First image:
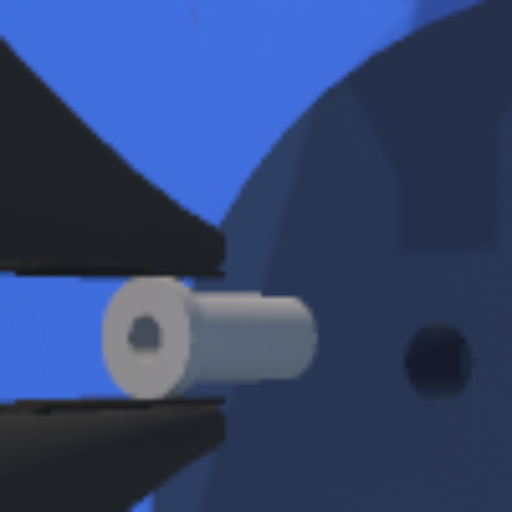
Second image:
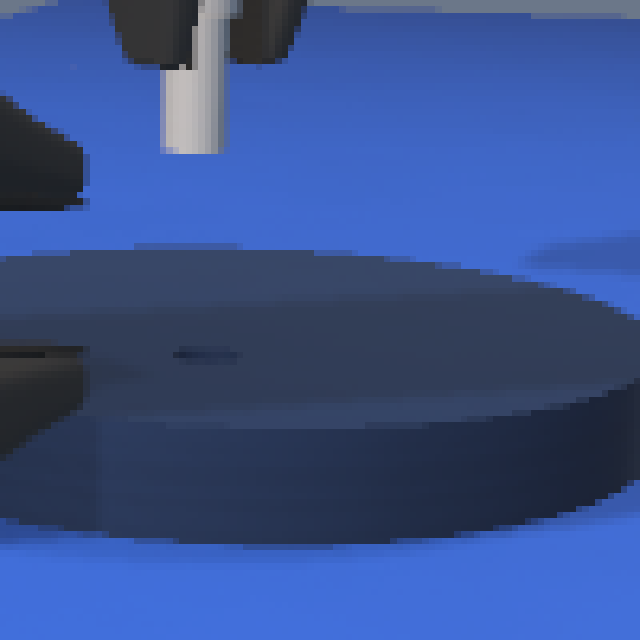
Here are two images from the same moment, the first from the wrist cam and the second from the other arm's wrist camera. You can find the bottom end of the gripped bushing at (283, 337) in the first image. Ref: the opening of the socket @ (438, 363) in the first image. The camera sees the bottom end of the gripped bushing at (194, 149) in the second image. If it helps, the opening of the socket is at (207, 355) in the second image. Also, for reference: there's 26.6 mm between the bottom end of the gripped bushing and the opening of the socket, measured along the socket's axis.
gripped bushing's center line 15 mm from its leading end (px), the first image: (174, 337)
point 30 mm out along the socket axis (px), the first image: (258, 367)
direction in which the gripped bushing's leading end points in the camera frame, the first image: [0.61, 0.00, 0.79]
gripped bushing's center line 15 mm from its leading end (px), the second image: (197, 27)
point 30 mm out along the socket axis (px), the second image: (213, 120)
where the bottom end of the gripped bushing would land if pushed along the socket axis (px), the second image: (189, 357)
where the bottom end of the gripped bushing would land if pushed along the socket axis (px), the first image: (440, 337)
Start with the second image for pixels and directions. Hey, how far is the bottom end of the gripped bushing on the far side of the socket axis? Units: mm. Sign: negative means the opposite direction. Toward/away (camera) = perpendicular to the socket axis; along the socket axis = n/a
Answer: -1.6
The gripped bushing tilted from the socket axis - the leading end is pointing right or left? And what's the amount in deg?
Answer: 0.0°
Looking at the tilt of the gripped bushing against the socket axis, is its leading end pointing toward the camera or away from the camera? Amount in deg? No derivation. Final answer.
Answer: 0.0°
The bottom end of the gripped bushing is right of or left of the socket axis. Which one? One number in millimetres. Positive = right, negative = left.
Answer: -2.2
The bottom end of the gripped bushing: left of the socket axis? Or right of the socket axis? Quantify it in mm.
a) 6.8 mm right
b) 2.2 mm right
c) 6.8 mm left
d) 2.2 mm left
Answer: d
